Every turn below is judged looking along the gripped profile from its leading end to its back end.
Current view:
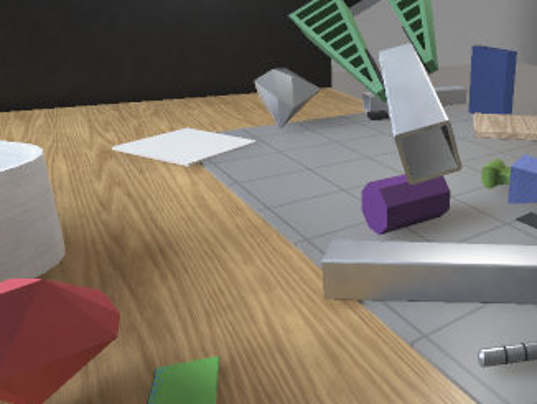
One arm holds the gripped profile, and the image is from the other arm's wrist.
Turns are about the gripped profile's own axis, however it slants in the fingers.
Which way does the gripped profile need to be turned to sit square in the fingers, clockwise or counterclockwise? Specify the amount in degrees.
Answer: 16 degrees counterclockwise
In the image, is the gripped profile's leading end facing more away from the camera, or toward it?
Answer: toward
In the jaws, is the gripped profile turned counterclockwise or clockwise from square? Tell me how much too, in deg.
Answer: 16 degrees clockwise
